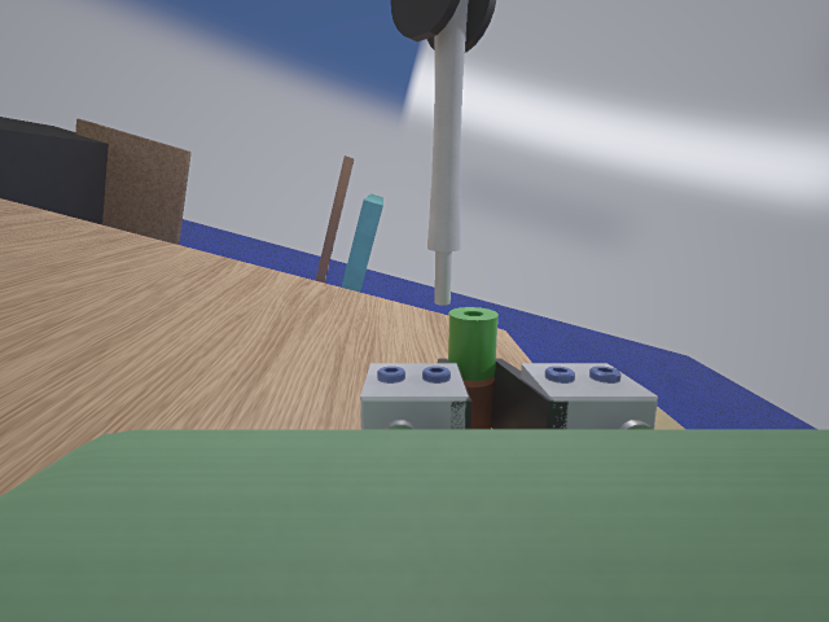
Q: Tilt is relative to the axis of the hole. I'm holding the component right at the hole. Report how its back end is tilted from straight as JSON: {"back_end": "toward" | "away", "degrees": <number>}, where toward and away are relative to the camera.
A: {"back_end": "toward", "degrees": 4}
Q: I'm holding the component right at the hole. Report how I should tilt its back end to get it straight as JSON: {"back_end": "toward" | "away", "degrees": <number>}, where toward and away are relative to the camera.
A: {"back_end": "away", "degrees": 4}
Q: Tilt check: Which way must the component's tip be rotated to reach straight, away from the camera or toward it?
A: The tip must be rotated 4° toward the camera.
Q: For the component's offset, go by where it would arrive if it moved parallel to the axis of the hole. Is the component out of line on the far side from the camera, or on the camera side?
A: On the far side from the camera, 5 mm.
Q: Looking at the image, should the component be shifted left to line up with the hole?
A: No
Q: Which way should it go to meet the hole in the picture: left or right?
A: Right
